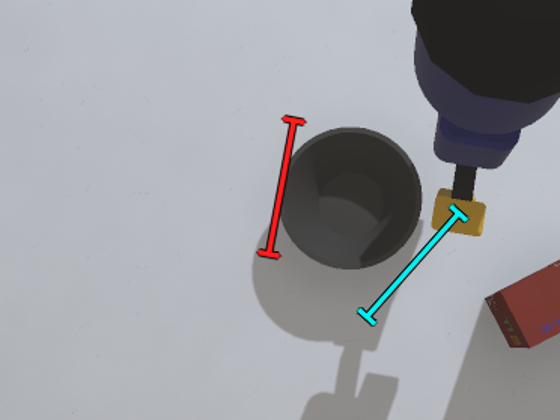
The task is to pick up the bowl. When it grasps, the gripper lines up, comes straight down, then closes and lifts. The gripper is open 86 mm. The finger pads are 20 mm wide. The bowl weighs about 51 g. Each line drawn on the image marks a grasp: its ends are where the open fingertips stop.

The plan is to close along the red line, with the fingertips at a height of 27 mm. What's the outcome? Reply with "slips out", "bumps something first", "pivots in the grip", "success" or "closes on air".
slips out
